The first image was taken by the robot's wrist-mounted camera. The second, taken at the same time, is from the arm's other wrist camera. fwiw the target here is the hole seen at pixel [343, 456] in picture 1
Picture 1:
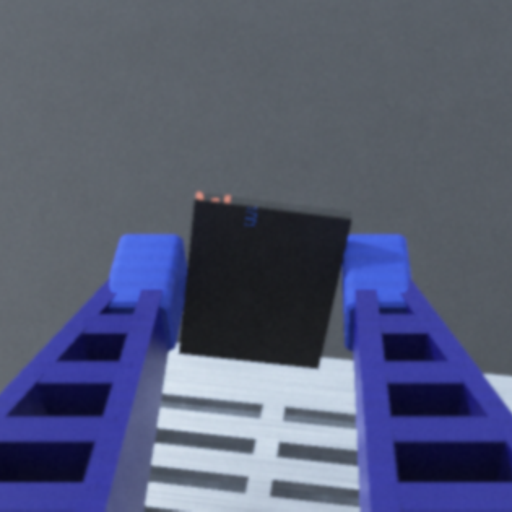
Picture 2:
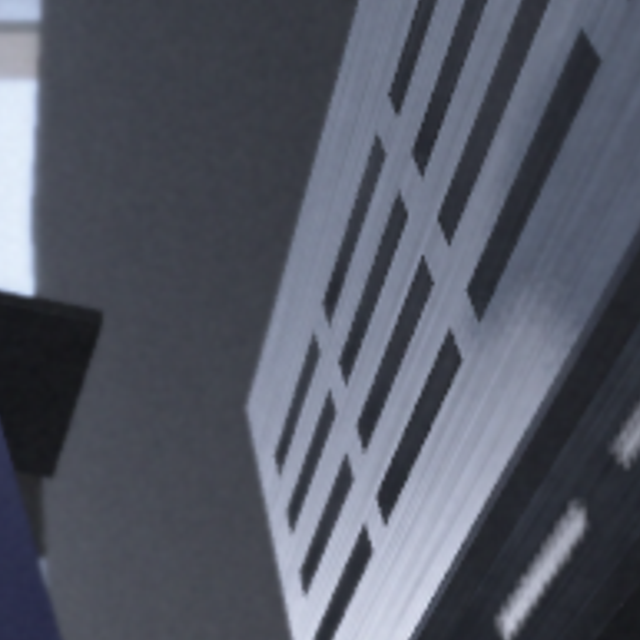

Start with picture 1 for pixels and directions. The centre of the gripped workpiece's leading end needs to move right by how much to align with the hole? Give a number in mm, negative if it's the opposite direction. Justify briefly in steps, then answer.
Leading end at (249, 358), hole at (343, 456)
Gap along the axis ≈ 26.9 mm
Pushed straight in, it lands at (256, 447)
Its miss has a component of 87.1 px left
Scale that way ≈ 5.25 px/mm
Offset = 87.1 / 5.25 = 16.6 mm
Answer: 16.6
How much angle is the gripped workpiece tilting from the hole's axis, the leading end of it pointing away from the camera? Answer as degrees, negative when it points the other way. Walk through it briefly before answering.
Leading end at (249, 358)
30 mm back along its center line: (272, 215)
If it were straight, that would be at (239, 229)
The difference has a component of 15.7 px away from the camera
At about 4.53 px/mm, that's 15.7 / 4.53 = 3.5 mm
Its back end leans asin(3.5 / 30) = 7° that way, so its leading end points towards the camera
Answer: -7
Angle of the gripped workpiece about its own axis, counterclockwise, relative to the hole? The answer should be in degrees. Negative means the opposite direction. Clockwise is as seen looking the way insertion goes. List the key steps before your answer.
Across its leading end, its midline runs from (179, 350) to (318, 365)
Matched to the hole, that would run from (180, 344) to (318, 372)
So it's rolled about 7° counterclockwise
Answer: 7
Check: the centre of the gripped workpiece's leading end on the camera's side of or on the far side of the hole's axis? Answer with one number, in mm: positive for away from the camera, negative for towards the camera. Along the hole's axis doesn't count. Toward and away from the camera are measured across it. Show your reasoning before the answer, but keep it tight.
Picture 1: leading end at (249, 358), hole at (343, 456)
Picture 2: leading end at (77, 399), hole at (370, 295)
Let g be the gap along the axis, d the offset away from picture 1's camera, and s the offset to the right in picture 1
s ≈ -16.6 mm
In picture 1 it looks 14.5 mm out along the axis: 0.52 g + 0.85 d + 0.09 s = 14.5
In picture 2 it looks 29.5 mm out along the axis: 0.95 g + 0.24 d - 0.21 s = 29.5
Solving: g = 26.8 mm, d = 2.4 mm
Answer: 2.4
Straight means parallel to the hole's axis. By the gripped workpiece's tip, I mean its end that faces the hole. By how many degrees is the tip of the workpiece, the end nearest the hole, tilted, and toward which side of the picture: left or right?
9° to the left
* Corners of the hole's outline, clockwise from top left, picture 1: (278, 441), (410, 456), (410, 472), (276, 457)
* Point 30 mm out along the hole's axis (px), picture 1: (347, 355)
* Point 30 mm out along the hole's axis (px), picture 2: (55, 293)
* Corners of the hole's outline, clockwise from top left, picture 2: (398, 188), (408, 215), (345, 388), (338, 361)
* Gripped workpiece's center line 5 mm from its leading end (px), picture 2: (30, 389)
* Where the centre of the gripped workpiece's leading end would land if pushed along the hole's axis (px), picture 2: (334, 400)
